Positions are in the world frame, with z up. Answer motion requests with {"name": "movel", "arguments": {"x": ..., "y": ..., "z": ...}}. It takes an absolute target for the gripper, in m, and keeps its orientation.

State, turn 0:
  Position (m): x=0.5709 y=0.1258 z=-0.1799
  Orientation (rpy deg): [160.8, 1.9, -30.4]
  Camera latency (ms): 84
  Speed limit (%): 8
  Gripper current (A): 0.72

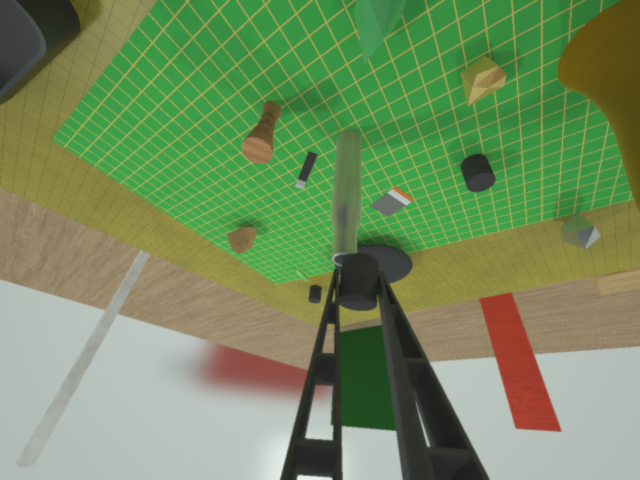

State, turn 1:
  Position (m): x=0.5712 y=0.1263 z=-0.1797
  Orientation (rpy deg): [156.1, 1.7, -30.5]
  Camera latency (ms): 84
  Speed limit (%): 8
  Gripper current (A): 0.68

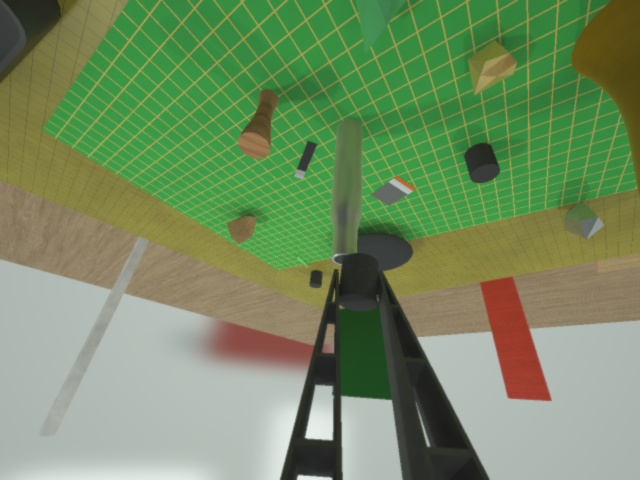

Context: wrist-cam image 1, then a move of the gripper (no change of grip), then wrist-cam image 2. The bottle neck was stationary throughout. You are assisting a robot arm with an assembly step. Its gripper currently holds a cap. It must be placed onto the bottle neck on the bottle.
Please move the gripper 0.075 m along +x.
{"name": "movel", "arguments": {"x": 0.6462, "y": 0.1263, "z": -0.1797}}
